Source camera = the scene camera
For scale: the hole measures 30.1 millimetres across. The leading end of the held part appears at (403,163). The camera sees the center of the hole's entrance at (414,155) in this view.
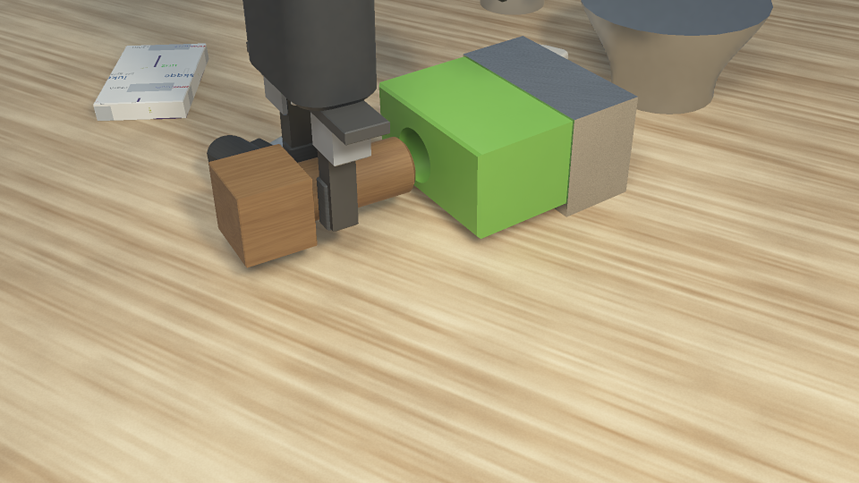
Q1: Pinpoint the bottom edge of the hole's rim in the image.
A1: (424,182)

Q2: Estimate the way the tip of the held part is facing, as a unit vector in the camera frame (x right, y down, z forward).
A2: [0.86, -0.29, 0.43]

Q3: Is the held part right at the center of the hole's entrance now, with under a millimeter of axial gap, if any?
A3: No

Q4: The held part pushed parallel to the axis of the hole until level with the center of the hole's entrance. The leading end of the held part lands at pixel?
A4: (420,157)

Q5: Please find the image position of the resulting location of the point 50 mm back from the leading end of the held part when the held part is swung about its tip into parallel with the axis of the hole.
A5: (316,195)

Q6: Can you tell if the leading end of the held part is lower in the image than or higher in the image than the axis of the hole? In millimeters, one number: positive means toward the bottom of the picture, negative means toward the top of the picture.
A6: 2.1

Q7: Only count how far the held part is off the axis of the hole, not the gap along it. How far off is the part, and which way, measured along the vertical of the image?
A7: 2.1 mm toward the bottom

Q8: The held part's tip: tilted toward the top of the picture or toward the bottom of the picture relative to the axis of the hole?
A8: Down

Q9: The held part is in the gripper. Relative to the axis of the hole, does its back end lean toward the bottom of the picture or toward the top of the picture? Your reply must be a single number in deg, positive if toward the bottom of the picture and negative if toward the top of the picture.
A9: -3

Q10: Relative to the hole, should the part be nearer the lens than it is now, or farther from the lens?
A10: Farther

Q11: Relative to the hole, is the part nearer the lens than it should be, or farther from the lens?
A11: Nearer
